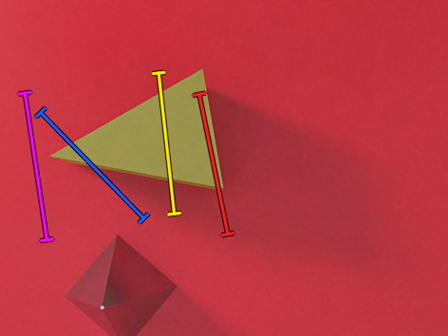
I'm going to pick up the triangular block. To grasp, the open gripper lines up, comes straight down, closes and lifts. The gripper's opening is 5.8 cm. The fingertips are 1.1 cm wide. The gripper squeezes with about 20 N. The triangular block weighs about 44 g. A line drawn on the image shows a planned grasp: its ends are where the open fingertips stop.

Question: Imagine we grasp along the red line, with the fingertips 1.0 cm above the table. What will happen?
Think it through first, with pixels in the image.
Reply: Open fingertips: (199, 94) and (227, 234)
Way in: a finger hits the triangular block at (202, 69).
Answer: A finger hits the triangular block on the way in.
